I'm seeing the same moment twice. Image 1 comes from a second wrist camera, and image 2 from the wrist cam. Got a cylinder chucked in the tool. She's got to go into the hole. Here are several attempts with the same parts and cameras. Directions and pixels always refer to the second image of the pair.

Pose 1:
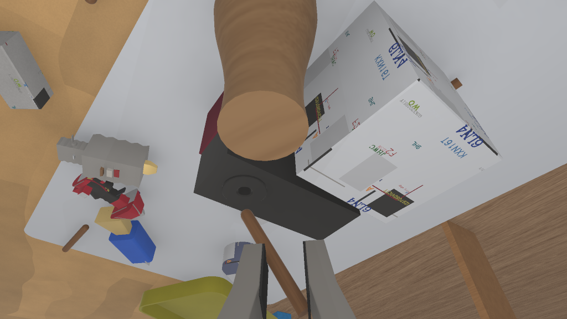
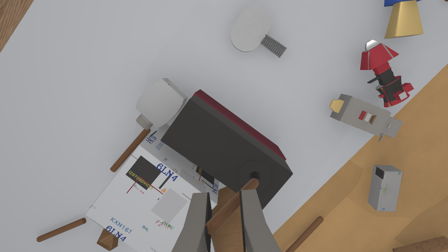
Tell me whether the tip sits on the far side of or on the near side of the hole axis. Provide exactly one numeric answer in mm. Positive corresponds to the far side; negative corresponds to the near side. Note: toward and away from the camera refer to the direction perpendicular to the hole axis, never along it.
-1
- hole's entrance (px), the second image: (254,176)
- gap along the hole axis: 10 mm

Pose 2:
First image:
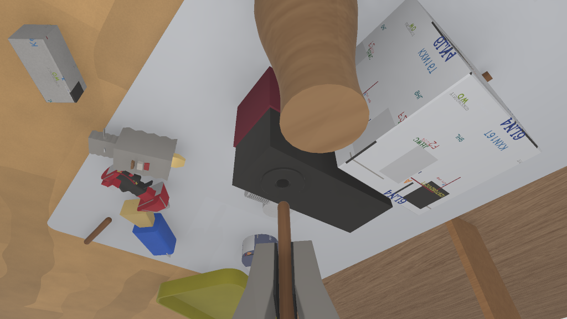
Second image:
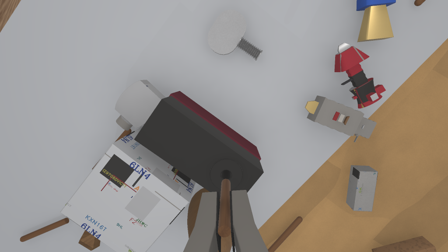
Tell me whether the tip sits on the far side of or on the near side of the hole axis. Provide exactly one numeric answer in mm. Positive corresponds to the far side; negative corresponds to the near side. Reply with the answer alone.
0
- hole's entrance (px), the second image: (226,175)
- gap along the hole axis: 10 mm
